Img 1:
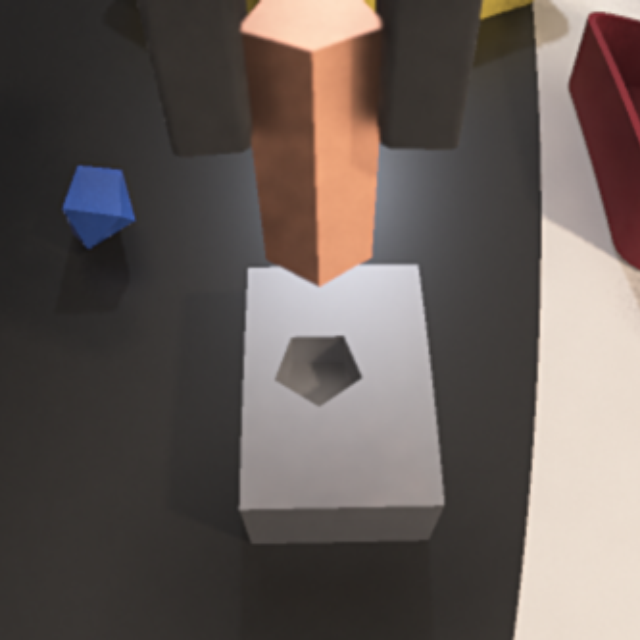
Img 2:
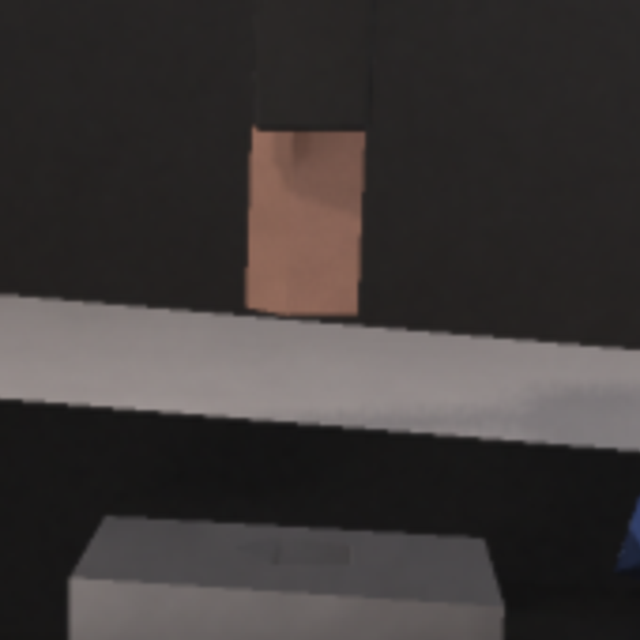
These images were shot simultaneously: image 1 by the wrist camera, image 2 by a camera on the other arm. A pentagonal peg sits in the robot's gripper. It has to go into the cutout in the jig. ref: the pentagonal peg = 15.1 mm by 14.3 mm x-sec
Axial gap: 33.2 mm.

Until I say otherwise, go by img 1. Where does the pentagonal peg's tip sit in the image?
(318, 246)

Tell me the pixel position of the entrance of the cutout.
(318, 366)

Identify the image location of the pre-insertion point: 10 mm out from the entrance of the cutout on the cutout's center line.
(317, 336)

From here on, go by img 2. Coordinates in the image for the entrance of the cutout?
(298, 551)

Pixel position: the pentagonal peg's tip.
(306, 309)

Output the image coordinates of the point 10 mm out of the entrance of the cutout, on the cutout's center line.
(300, 479)

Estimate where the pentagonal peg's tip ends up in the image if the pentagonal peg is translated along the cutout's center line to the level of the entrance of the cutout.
(297, 552)

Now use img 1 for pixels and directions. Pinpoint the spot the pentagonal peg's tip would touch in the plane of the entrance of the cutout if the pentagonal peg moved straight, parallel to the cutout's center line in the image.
(320, 366)
